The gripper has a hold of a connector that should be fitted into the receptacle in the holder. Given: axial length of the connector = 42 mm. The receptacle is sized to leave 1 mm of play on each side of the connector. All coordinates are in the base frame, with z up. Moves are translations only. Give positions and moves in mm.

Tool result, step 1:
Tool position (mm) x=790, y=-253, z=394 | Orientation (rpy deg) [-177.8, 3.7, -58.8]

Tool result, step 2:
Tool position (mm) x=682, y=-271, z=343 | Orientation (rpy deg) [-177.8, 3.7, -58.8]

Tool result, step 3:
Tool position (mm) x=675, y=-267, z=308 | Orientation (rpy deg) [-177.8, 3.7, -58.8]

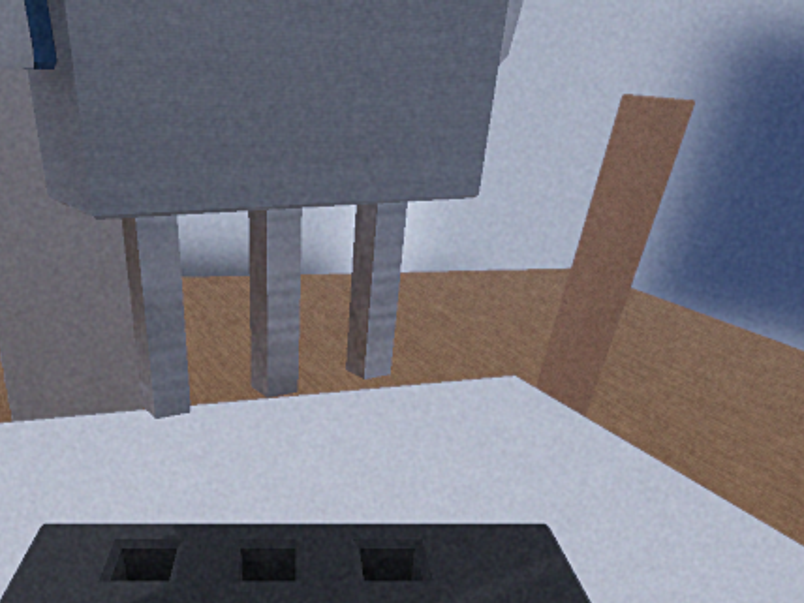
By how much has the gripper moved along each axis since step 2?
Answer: x=-7, y=4, z=-35

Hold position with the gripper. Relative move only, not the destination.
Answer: x=0, y=0, z=0

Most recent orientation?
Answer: [-177.8, 3.7, -58.8]
